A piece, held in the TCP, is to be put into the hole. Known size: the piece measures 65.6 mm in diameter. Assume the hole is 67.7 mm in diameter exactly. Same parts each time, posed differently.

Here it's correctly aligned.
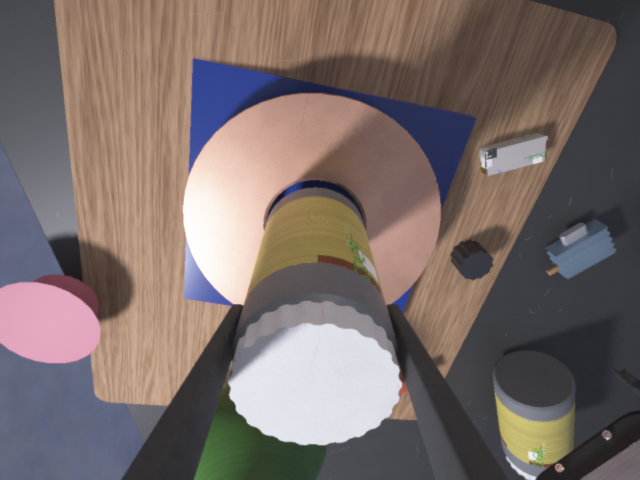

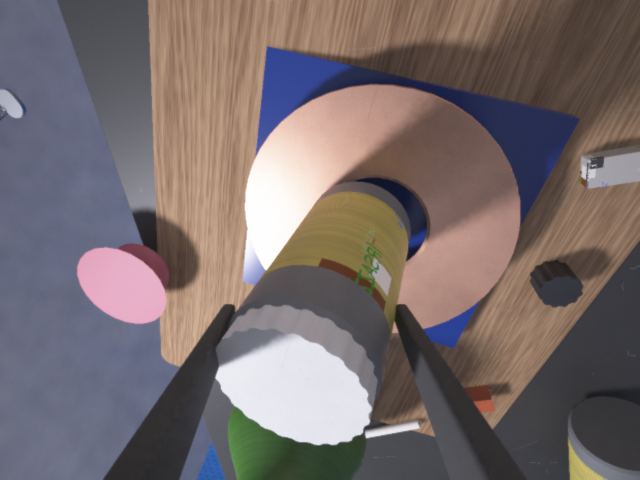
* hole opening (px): (373, 227)
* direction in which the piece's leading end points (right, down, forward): [0.30, -0.50, 0.81]

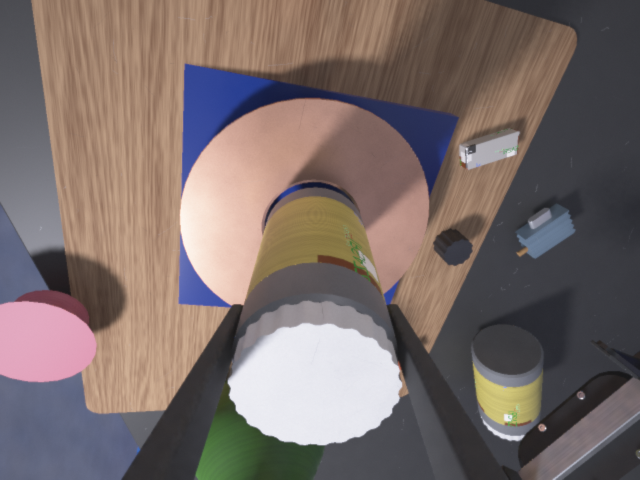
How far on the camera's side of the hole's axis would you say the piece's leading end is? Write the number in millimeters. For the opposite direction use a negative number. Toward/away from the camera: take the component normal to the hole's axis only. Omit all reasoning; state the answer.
4
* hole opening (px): (312, 227)
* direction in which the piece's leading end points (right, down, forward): [0.00, -0.46, 0.89]

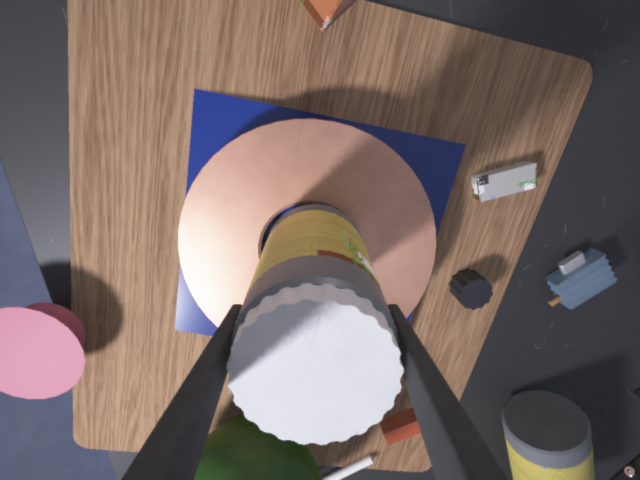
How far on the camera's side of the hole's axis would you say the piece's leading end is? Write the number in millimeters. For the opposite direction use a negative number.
1
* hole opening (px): (310, 251)
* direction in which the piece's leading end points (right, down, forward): [0.00, -0.33, 0.94]

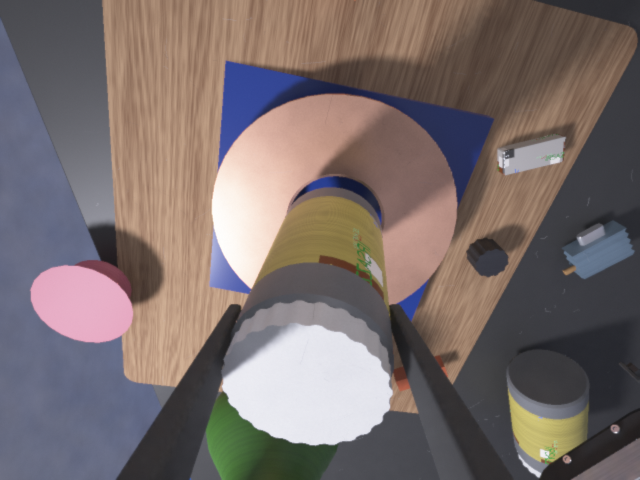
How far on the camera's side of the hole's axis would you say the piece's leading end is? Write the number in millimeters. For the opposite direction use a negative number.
2
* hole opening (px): (335, 221)
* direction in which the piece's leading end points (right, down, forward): [0.12, -0.46, 0.88]

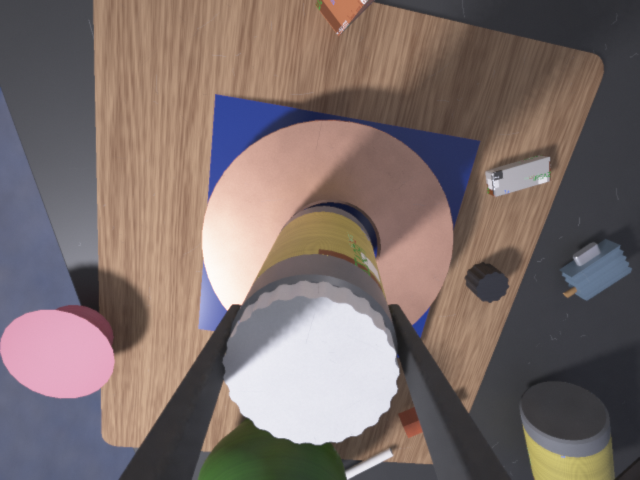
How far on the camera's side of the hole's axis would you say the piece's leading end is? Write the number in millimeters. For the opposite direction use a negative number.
1
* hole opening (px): (330, 249)
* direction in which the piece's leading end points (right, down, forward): [0.06, -0.31, 0.95]

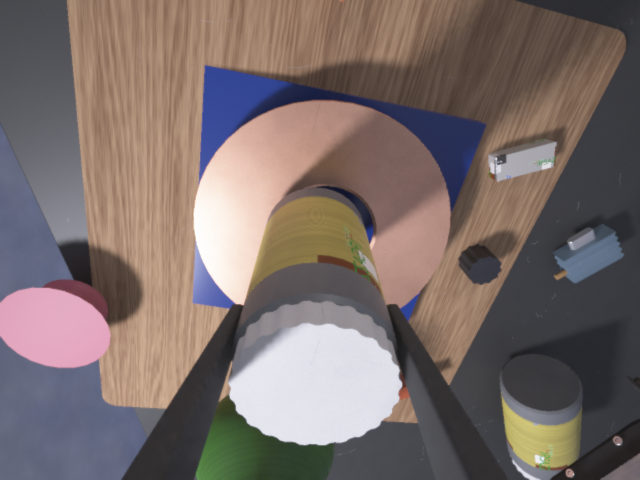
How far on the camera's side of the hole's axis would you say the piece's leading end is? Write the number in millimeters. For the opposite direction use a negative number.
4
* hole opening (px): (324, 233)
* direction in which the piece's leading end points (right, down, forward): [0.00, -0.46, 0.89]

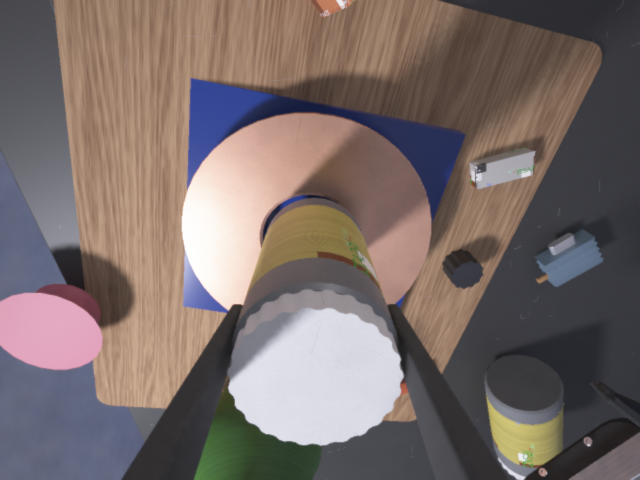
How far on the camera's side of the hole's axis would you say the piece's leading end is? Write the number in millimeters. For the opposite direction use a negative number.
4
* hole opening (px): (309, 239)
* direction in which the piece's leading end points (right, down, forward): [-0.01, -0.38, 0.93]
